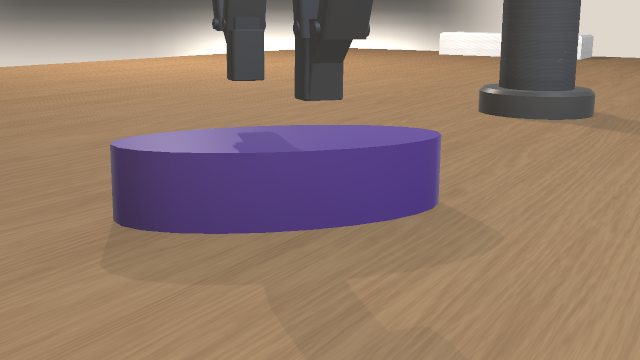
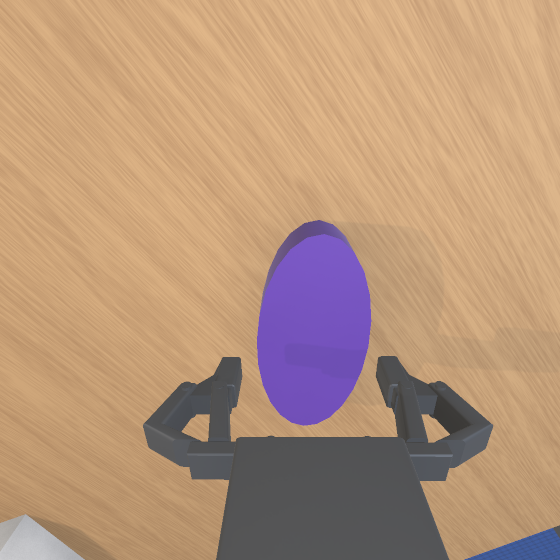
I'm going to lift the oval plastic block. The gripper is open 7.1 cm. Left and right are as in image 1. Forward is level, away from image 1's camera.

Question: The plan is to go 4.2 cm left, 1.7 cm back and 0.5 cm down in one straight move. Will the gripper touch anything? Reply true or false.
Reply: false
